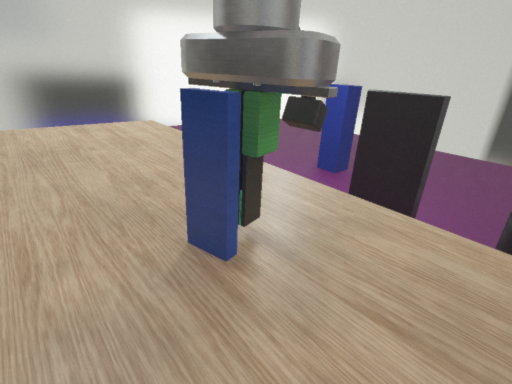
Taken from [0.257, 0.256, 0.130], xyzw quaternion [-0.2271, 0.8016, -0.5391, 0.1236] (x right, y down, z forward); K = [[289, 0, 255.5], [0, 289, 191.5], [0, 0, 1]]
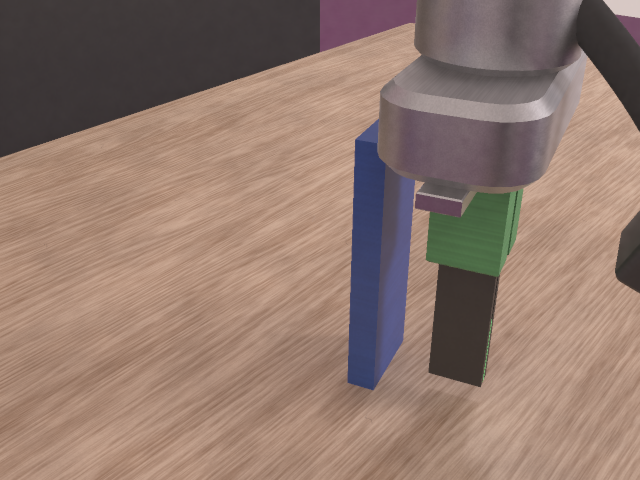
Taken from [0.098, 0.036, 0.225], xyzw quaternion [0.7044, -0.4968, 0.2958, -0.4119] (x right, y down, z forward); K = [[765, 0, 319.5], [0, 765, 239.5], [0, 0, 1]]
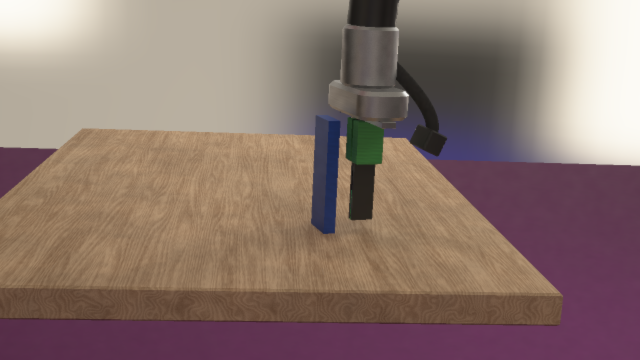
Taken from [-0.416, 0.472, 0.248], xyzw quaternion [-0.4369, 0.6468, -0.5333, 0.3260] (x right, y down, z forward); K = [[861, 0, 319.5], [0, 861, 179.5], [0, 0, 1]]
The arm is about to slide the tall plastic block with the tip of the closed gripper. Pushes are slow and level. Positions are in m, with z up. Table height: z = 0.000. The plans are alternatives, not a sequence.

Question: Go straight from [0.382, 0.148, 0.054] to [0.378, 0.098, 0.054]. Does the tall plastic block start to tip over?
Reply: Yes

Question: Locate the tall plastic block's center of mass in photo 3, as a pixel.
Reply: [325, 173]

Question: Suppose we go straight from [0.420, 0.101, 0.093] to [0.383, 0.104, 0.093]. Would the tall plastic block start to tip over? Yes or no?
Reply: Yes
